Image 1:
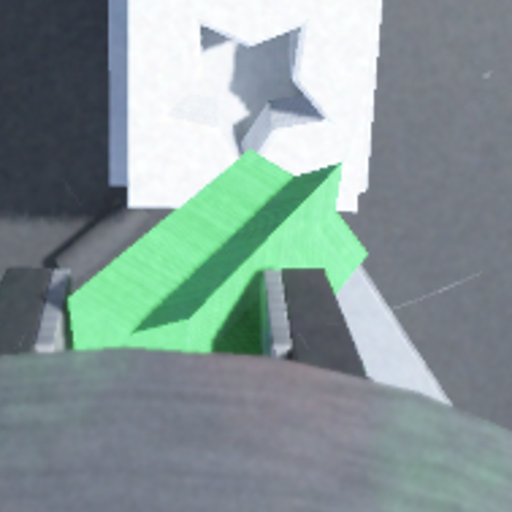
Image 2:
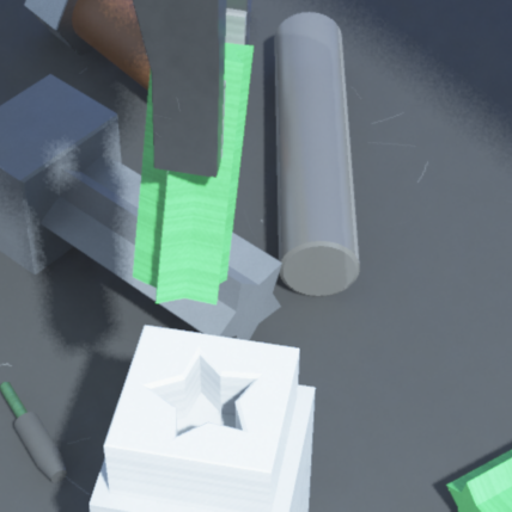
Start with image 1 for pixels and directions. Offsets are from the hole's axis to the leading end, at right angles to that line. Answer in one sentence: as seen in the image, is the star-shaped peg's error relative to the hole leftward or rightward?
Its error is rightward.
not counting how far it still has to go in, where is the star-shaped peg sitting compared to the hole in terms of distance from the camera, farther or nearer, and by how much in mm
farther, 4.2 mm
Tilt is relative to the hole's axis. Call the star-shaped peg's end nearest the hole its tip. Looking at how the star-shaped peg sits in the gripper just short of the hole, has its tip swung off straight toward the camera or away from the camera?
Its tip has swung 6° away from the camera.
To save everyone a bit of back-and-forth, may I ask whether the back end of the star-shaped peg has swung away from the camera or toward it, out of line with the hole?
Toward
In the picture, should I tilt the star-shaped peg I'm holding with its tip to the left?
Yes
